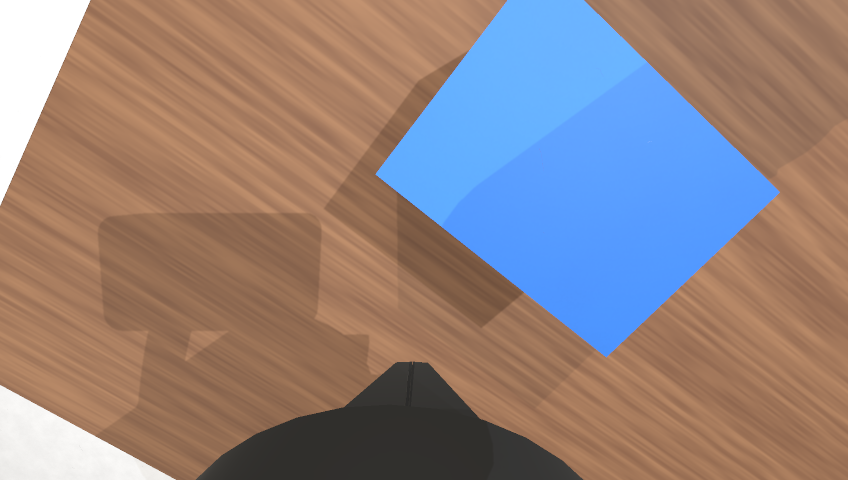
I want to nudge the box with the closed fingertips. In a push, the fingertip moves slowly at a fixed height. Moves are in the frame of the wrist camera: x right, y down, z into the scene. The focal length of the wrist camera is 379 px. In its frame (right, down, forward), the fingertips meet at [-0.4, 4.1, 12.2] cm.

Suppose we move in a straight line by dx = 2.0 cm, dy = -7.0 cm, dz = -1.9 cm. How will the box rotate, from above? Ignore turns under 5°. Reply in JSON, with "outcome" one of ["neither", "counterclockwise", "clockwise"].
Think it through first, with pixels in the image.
The push goes from [412, 366] to [481, 131].
In the image, it goes mostly up.
The center of mass is at [541, 172]. Projected to the push's height, it's at [568, 180].
The push's line passes left of the center of mass.
Pushing up, left of the center of mass, turns it clockwise.
Answer: {"outcome": "clockwise"}
